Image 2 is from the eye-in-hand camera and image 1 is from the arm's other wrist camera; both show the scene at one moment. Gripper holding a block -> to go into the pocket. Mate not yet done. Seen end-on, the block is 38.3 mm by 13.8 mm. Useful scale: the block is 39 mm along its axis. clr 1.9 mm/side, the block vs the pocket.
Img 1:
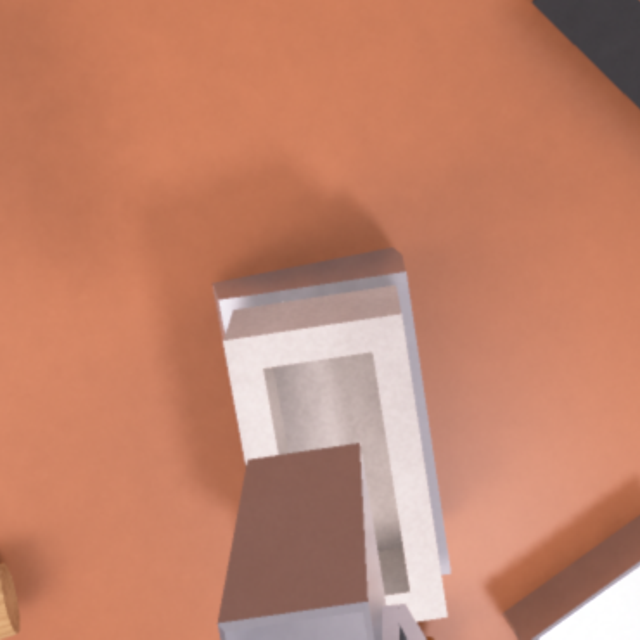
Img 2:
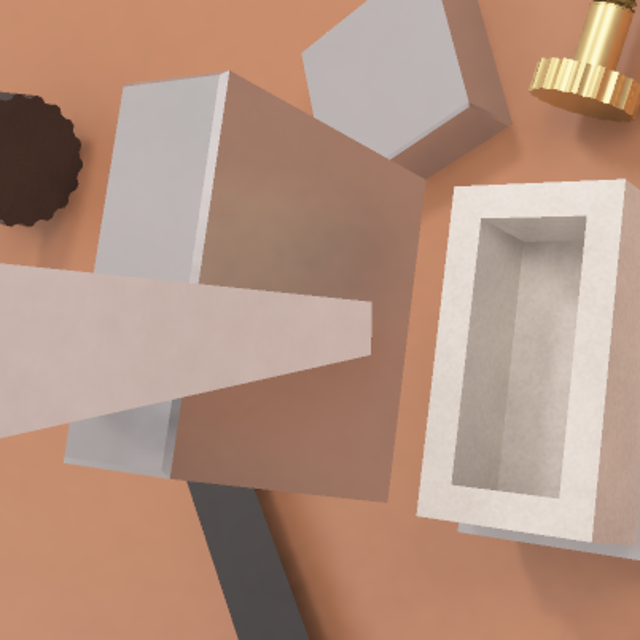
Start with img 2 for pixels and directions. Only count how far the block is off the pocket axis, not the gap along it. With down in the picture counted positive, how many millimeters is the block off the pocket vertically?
4.9 mm
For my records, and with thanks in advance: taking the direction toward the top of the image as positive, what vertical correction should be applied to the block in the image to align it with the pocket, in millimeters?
+4.9 mm
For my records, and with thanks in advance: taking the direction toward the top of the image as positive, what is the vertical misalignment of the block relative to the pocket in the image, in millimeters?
-4.9 mm
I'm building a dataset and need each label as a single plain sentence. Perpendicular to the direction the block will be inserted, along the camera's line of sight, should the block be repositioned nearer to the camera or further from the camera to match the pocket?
It should be repositioned further from the camera.
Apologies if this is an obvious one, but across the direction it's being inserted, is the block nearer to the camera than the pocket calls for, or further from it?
nearer
